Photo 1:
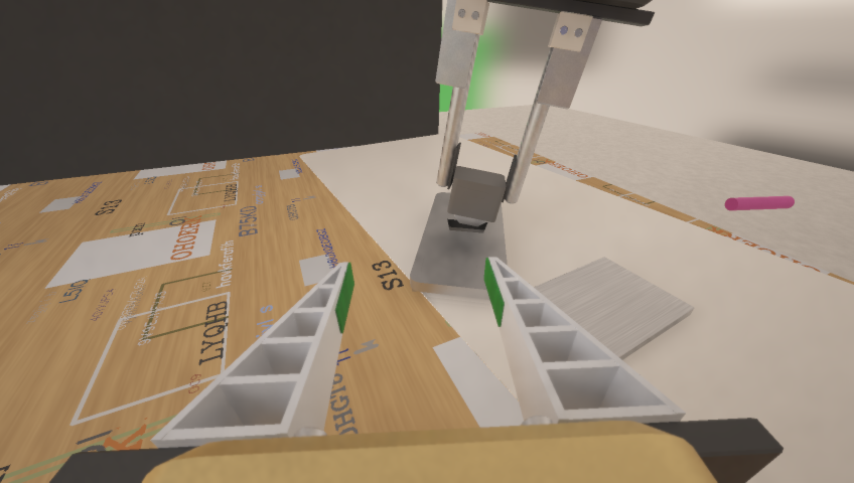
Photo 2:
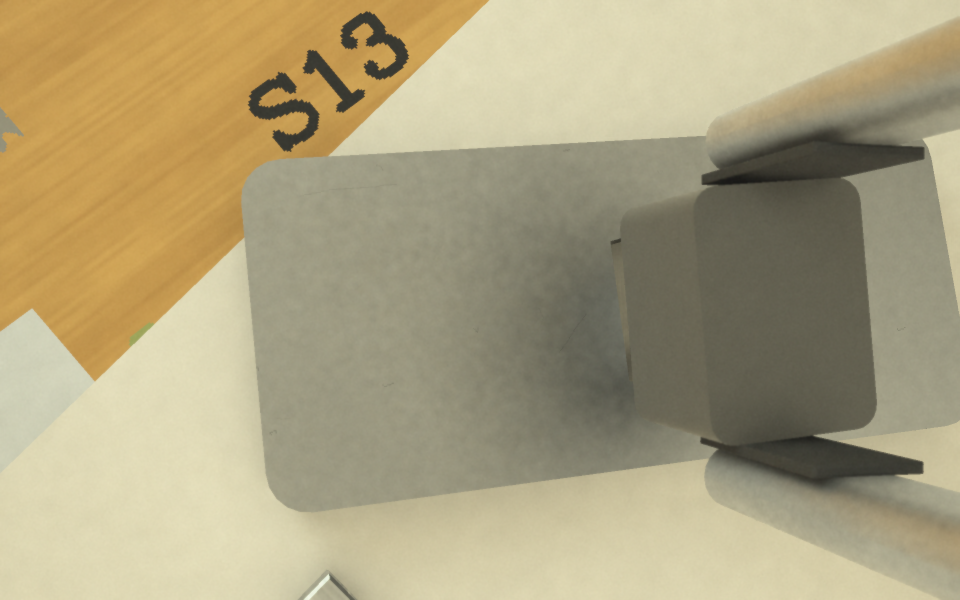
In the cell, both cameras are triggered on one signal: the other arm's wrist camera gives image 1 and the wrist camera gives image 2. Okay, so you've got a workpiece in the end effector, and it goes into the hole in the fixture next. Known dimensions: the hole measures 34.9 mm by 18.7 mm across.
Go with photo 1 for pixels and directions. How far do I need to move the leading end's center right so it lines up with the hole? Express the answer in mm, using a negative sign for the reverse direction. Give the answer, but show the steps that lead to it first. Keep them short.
Leading end at [468, 222], hole at [466, 226]
Gap along the axis ≈ 3.8 mm
Pushed straight in, it lands at [468, 226]
Its miss has a component of 1.3 px right
Scale that way ≈ 1.21 px/mm
Offset = 1.3 / 1.21 = 1.1 mm
Answer: -1.1
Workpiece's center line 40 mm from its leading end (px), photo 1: [480, 176]
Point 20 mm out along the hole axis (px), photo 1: [468, 204]
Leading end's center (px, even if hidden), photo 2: [673, 309]
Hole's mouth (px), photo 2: [664, 306]
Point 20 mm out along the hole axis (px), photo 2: [709, 290]
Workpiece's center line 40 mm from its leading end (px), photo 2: [785, 309]
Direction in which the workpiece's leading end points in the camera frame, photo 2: [-0.22, 0.00, 0.97]
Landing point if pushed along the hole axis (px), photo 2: [665, 311]
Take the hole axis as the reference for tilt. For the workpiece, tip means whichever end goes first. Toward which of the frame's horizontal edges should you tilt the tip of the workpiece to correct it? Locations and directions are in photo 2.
Toward the bottom edge
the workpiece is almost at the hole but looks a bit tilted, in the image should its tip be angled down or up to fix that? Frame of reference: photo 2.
its tip should be angled down.
